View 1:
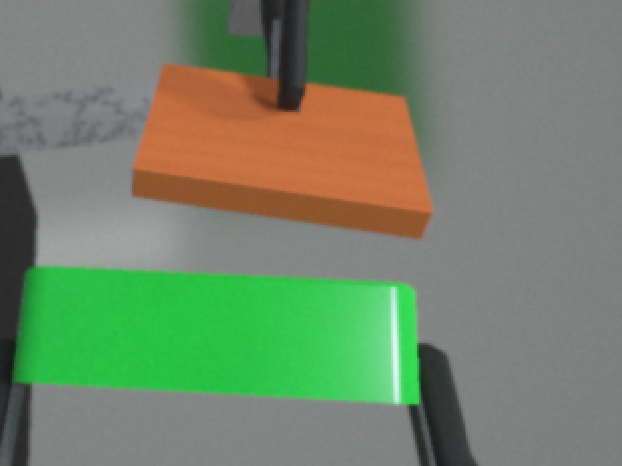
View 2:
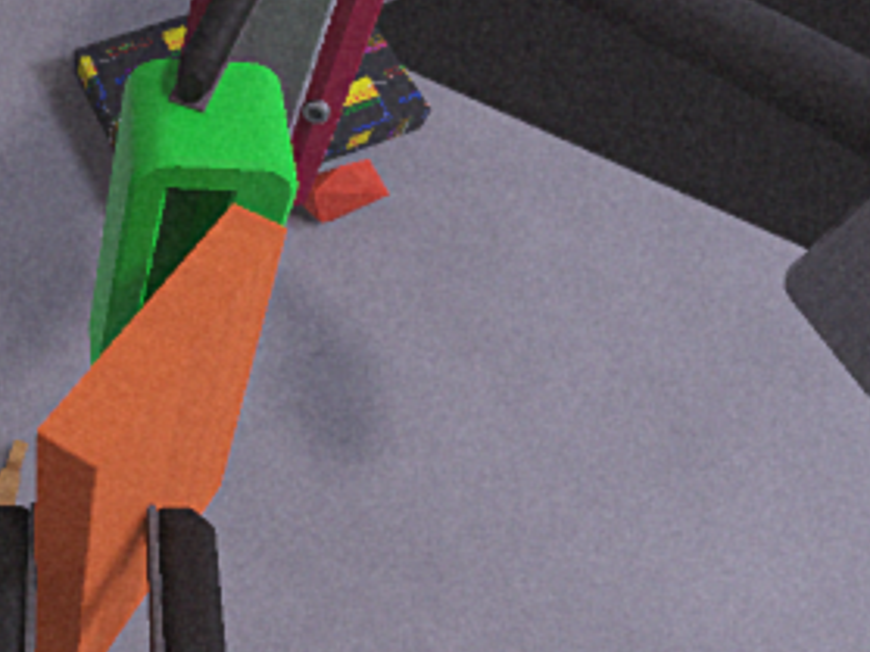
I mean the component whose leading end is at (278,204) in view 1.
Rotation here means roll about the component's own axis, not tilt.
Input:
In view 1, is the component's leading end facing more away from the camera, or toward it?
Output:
toward
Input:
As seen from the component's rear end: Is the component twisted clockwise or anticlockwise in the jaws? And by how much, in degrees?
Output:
clockwise, 2 degrees
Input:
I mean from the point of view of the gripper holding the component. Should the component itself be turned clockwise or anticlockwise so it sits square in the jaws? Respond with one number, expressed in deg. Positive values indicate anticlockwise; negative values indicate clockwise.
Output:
2
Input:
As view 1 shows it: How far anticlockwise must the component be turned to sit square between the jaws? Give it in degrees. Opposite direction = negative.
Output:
-2
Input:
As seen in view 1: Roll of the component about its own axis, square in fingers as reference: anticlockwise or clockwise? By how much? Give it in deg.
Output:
anticlockwise, 2 degrees
